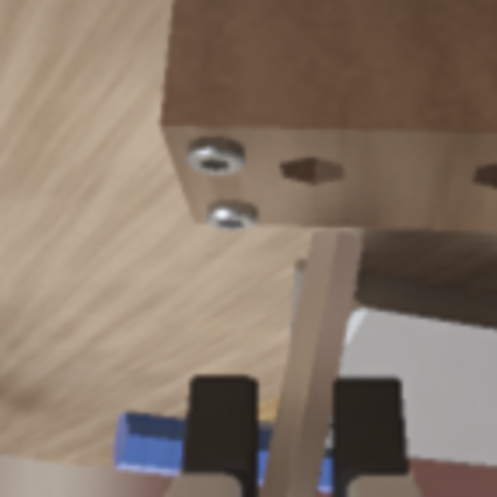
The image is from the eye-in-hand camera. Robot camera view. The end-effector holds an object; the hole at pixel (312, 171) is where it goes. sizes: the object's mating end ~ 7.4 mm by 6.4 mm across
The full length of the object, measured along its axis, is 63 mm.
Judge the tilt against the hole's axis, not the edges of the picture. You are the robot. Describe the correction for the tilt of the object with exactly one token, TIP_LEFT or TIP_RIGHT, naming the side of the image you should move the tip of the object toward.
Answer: TIP_LEFT
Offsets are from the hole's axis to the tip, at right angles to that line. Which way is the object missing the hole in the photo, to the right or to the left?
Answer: It's missing it to the right.
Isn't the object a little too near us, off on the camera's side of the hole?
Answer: No
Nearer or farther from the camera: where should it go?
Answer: nearer
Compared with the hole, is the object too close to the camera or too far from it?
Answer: Too far
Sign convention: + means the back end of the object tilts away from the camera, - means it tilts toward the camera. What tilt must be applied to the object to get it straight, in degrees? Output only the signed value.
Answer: +8
